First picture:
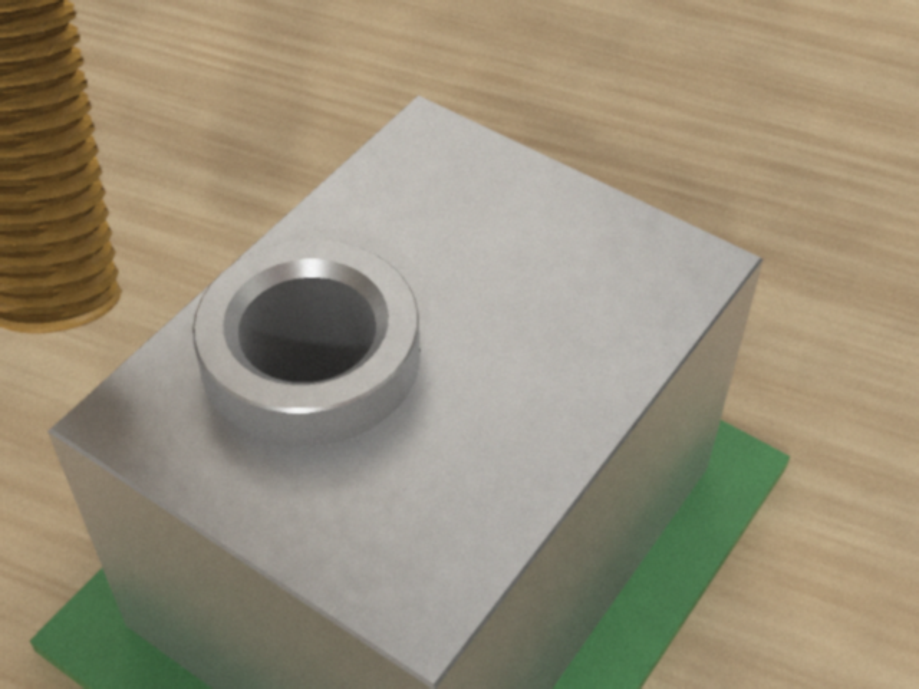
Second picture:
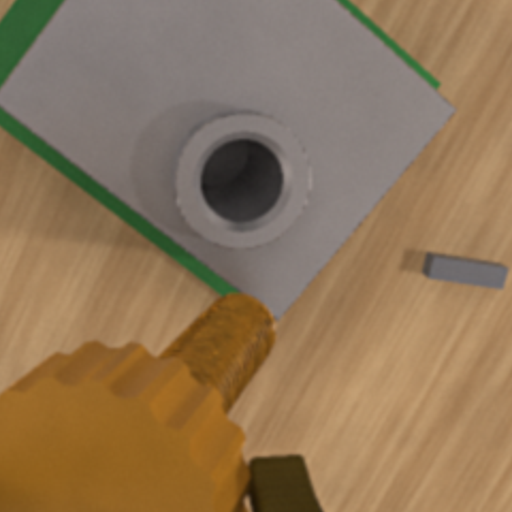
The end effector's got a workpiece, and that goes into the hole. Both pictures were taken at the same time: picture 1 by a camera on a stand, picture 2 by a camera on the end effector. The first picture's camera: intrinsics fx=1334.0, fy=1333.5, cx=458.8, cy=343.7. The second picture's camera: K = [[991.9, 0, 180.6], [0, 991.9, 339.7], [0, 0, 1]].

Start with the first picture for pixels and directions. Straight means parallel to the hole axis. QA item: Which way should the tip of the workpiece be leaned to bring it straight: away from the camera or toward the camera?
The tip should be leaned 22° away from the camera.
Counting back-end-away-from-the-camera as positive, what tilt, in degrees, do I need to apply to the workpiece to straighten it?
-22 degrees
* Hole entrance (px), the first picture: (306, 319)
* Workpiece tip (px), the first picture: (55, 305)
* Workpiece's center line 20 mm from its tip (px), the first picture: (31, 178)
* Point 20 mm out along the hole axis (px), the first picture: (294, 228)
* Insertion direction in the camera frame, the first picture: [-0.01, 0.63, 0.78]
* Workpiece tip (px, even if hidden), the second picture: (240, 328)
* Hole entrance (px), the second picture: (243, 182)
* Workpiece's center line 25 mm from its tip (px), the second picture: (213, 360)
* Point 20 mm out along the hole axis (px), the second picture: (256, 197)
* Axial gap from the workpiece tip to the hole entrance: 4.9 mm
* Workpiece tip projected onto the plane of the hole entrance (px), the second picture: (237, 323)
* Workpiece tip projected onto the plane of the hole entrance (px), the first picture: (62, 326)
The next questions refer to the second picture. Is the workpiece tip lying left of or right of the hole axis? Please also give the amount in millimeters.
0.9 mm left
